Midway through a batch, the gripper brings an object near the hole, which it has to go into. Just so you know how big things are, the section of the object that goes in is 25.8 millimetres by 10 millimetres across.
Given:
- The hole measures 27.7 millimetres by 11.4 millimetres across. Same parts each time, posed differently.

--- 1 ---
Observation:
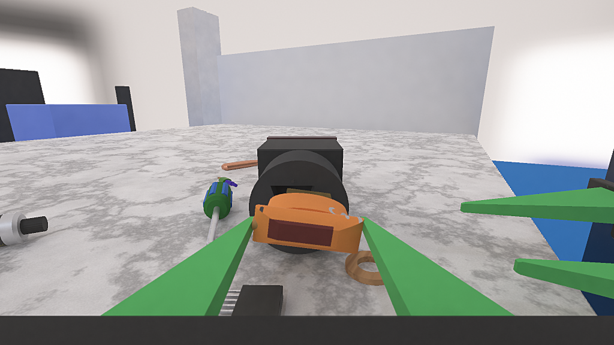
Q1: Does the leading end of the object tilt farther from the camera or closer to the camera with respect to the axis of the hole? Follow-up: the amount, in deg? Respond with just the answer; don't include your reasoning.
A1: 0°
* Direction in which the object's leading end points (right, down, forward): [0.00, -0.25, 0.97]

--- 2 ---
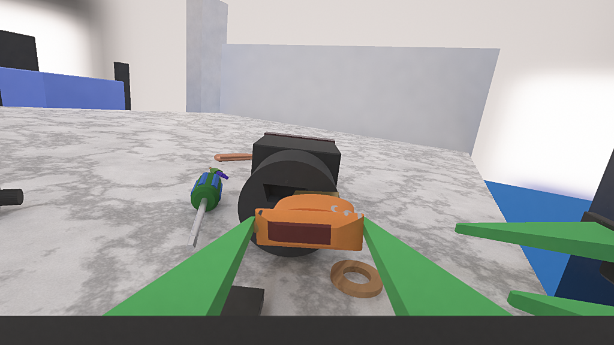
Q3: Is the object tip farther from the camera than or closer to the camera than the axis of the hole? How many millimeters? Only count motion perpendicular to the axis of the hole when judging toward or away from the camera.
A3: 0 mm
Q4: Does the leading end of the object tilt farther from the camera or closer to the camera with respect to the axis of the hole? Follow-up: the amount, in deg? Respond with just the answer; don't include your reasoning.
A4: 0°
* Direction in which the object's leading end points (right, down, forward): [0.12, -0.24, 0.96]

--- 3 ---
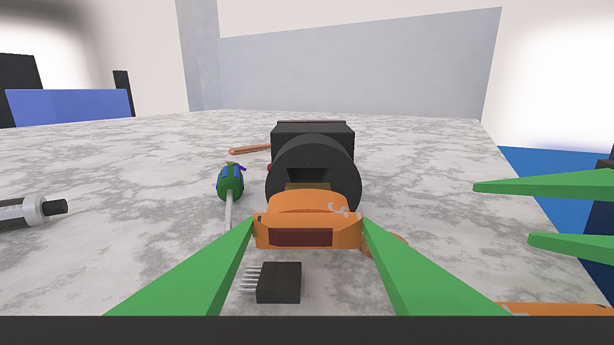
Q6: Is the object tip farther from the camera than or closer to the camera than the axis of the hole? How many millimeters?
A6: 4 mm farther
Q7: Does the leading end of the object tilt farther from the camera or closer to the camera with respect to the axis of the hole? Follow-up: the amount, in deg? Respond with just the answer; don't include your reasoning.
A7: 5° closer
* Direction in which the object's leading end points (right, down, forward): [0.00, -0.39, 0.92]

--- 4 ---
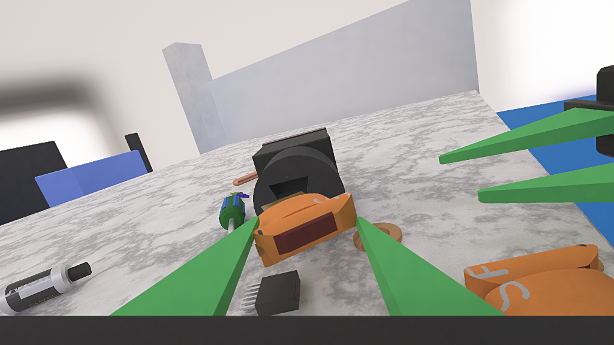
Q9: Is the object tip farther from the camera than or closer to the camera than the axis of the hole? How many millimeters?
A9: 4 mm farther
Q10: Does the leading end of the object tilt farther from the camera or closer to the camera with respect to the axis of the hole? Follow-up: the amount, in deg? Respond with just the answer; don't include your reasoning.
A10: 11° farther
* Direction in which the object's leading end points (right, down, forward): [-0.36, -0.13, 0.93]

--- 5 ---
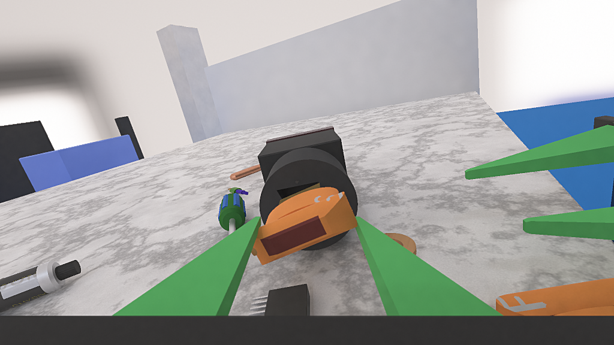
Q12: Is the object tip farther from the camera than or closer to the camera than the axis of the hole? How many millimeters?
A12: 1 mm closer
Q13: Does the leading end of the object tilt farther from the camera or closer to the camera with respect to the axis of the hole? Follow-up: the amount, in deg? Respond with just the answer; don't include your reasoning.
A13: 2° farther
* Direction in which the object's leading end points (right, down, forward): [0.00, -0.25, 0.97]

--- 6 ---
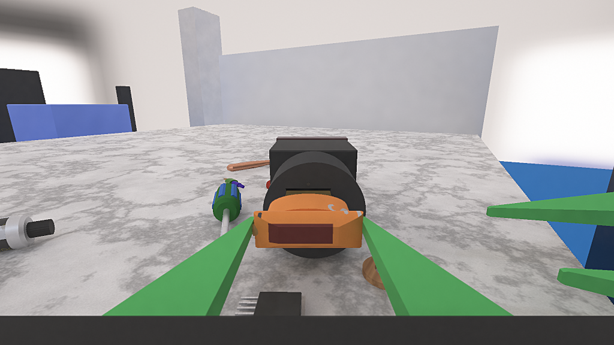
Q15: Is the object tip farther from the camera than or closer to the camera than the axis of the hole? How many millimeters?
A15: 0 mm
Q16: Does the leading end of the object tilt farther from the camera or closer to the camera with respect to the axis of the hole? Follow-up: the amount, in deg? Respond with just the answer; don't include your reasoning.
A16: 0°
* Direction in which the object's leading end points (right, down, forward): [0.00, -0.25, 0.97]

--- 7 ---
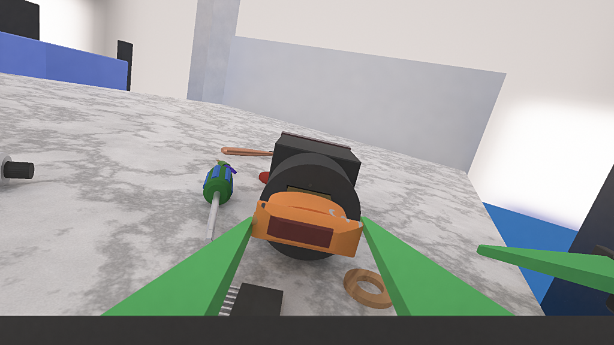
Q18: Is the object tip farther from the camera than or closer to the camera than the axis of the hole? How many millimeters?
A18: 0 mm
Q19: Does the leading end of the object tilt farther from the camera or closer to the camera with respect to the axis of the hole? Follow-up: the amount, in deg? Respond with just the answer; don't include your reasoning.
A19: 0°
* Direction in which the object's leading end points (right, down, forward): [0.00, -0.25, 0.97]

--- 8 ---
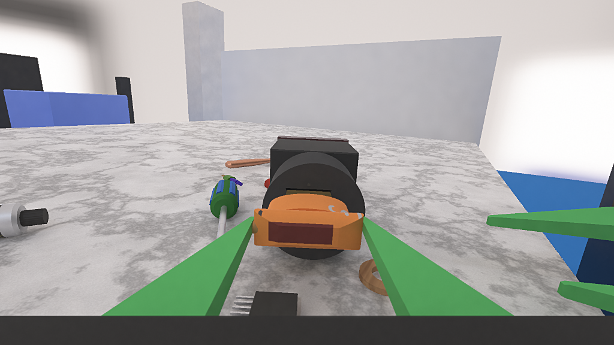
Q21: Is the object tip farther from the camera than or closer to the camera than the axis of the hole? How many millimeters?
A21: 0 mm
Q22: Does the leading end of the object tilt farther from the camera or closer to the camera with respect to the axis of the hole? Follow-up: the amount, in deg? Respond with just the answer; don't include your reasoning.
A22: 0°
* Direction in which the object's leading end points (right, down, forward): [0.00, -0.25, 0.97]
